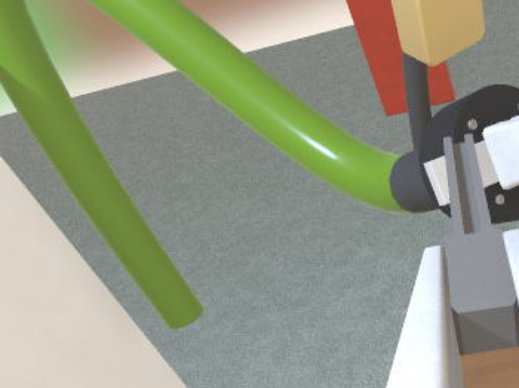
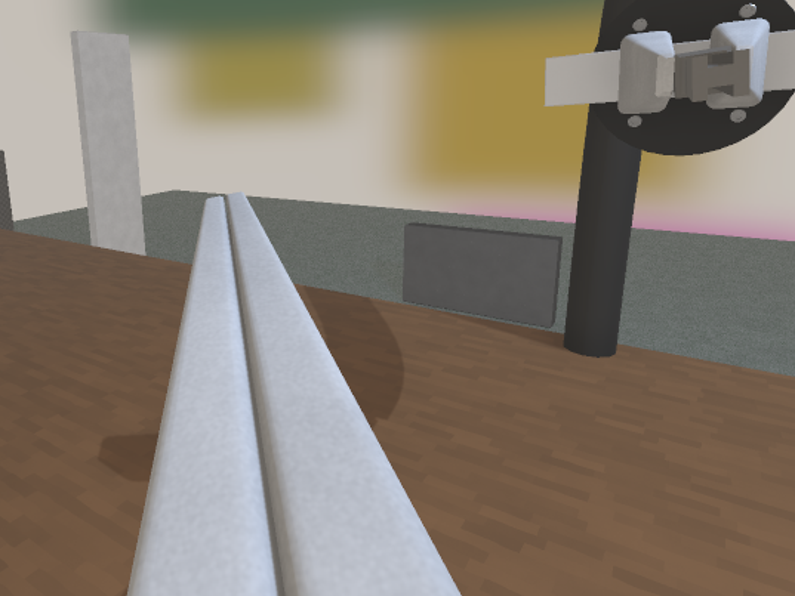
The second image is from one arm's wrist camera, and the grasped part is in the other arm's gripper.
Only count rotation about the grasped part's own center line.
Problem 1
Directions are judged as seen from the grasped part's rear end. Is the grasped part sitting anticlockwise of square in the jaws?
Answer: No
